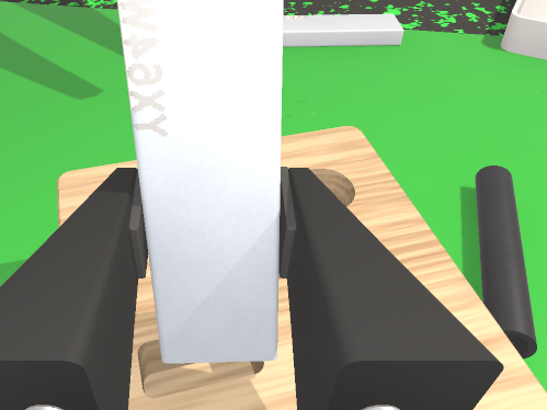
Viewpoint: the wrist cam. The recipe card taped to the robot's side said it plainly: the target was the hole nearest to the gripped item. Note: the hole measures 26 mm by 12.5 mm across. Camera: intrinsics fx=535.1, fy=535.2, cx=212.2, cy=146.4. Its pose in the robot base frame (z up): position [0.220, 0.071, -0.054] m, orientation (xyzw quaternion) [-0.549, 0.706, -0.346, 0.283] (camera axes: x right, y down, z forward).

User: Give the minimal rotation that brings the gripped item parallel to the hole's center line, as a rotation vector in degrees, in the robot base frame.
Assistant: [-1, -14, 0]
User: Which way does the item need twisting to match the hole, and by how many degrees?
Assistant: Counterclockwise, 14°
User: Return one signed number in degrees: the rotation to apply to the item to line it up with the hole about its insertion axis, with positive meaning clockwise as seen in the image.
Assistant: -14
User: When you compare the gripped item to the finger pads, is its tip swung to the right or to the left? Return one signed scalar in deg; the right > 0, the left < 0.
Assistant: 2
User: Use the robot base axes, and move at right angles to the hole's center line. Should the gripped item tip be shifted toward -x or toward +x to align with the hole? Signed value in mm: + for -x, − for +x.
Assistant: 0
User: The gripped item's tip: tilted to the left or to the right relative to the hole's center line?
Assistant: Right
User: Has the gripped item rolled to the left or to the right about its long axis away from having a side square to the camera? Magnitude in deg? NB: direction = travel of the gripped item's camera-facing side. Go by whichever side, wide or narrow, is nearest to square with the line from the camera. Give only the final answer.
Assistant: Left, 2 deg
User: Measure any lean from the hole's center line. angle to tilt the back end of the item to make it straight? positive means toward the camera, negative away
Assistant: +14°
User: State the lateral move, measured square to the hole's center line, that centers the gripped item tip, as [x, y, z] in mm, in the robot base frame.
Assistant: [0.1, 4.1, 0.0]
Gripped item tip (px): (219, 343)
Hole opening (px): (200, 357)
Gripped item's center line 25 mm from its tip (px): (214, 248)
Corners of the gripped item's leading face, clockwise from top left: (165, 326), (273, 323), (278, 361), (160, 364)
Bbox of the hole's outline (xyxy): [136, 318, 267, 400]
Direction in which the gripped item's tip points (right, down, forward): [0.04, 0.89, 0.46]
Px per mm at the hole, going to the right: 4.7
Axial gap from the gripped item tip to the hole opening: 4 mm
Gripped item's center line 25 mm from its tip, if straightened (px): (220, 272)
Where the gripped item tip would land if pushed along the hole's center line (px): (219, 353)
